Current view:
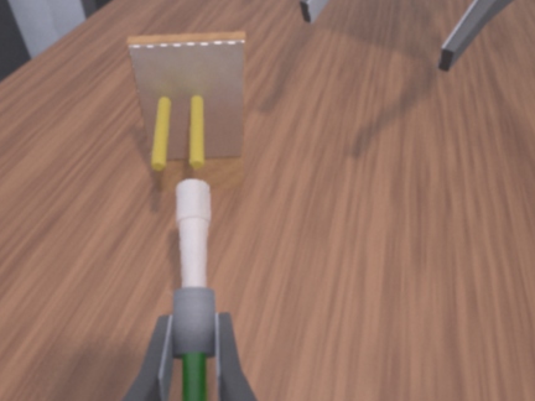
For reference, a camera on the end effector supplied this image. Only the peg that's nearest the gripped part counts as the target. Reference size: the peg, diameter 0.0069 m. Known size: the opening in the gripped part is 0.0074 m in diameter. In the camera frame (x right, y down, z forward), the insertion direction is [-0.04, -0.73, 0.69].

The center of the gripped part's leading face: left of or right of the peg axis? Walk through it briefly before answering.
Leading end at (192, 188), peg at (196, 164)
Gap along the axis ≈ 16.8 mm
Pushed straight on, it lands at (193, 162)
Its miss has a component of 3.8 px left
Scale that way ≈ 2.13 px/mm
Offset = 3.8 / 2.13 = 1.8 mm
Final answer: left
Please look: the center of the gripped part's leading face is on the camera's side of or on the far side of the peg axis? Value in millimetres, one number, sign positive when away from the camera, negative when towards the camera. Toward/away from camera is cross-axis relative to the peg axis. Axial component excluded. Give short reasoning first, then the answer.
Leading end at (192, 188), peg at (196, 164)
Gap along the axis ≈ 16.8 mm
Pushed straight on, it lands at (193, 162)
Its miss has a component of 2.2 px towards the camera
Scale that way ≈ 1.6 px/mm
Offset = 2.2 / 1.6 = 1.4 mm
Final answer: -1.4
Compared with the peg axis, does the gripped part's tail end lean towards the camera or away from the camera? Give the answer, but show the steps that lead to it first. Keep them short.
If it were straight, the gripped part would be seen about 45° from end-on
It's seen about 58° from end-on
Its tail end leans 58 - 45 = 13° away from the camera, so its leading end points towards the camera
Final answer: away
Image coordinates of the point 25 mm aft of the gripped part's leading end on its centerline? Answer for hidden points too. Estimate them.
(193, 240)
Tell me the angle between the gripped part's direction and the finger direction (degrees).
43
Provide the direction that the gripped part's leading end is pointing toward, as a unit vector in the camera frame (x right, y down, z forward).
[-0.05, -0.86, 0.51]
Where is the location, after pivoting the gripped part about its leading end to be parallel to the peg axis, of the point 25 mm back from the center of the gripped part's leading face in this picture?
(192, 232)
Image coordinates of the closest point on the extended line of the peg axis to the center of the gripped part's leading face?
(196, 190)
